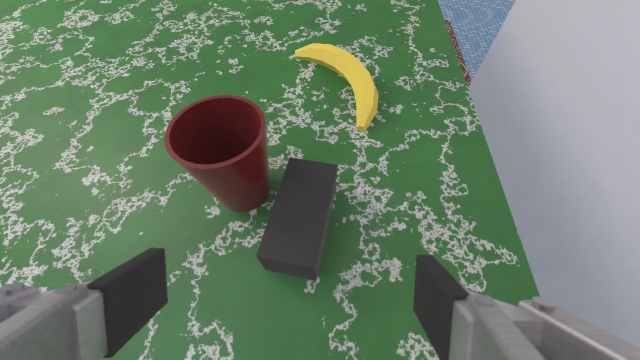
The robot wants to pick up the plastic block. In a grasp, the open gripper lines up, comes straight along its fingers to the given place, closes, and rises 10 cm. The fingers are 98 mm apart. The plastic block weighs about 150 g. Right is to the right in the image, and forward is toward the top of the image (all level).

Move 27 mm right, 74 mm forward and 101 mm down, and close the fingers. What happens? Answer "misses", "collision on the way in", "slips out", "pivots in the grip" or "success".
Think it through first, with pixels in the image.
Open fingertips: [281, 215] and [396, 217]
Their height above the table: 25 mm
Way in: a finger hits the plastic block at [274, 238].
Answer: collision on the way in
